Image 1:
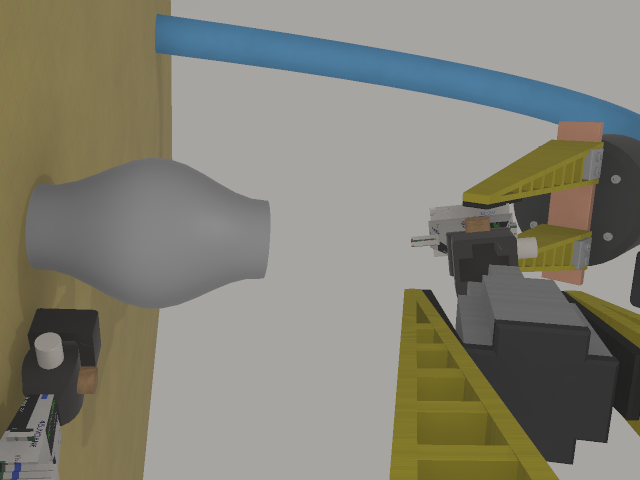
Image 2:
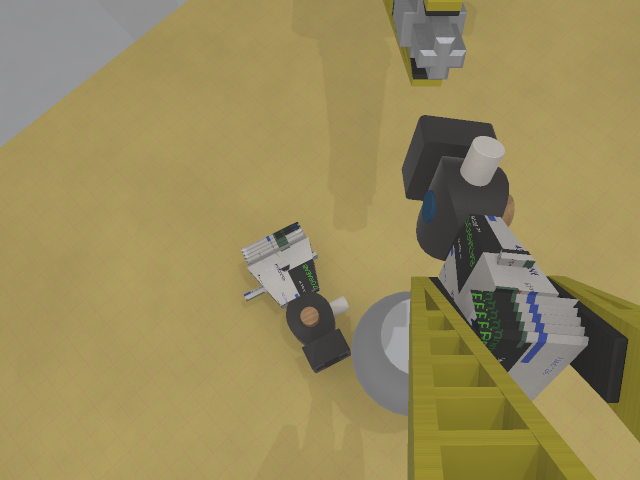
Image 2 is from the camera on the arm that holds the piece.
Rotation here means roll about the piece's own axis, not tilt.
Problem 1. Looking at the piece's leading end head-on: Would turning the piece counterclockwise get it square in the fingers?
No
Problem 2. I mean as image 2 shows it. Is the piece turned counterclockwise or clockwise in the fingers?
Clockwise
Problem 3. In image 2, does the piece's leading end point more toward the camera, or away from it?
Away
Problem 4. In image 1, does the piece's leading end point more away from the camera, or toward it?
Toward
